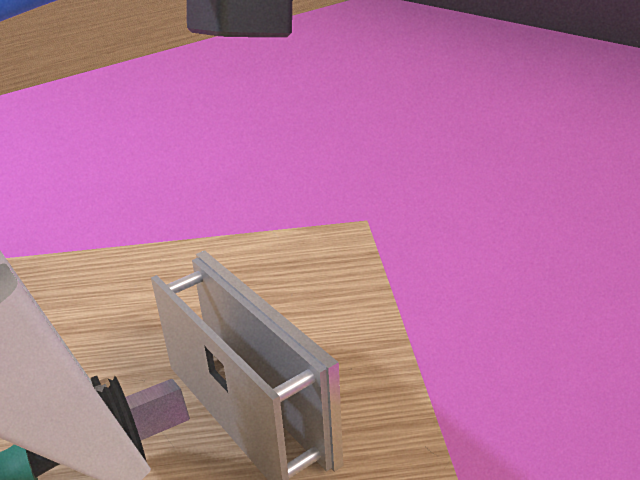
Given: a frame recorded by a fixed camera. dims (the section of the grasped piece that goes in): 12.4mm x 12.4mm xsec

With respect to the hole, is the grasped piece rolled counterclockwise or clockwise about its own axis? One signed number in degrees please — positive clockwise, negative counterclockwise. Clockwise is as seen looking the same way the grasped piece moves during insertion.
-21
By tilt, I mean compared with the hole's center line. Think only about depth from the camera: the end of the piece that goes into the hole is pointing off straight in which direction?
Toward the camera
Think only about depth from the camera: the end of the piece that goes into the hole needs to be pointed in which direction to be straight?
Away from the camera
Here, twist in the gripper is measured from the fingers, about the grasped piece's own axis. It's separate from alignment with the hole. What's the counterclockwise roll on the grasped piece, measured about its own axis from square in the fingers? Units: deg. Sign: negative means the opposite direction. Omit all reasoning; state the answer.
13
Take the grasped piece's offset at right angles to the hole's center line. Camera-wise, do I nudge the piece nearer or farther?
nearer
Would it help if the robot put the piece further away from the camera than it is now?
No
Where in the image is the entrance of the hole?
(216, 369)
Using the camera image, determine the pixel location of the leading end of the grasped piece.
(181, 398)
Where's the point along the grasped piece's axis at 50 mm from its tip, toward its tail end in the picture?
(40, 456)
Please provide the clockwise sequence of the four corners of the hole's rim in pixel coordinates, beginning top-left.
(204, 345), (223, 365), (228, 393), (209, 373)
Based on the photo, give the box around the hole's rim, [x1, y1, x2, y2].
[204, 345, 228, 393]
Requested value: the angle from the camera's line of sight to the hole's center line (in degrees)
73°
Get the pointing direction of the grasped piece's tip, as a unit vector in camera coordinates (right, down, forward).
[0.87, -0.30, 0.39]
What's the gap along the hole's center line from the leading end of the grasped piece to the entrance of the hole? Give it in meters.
0.0154 m
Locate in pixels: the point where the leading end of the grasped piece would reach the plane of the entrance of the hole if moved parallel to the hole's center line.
(217, 379)
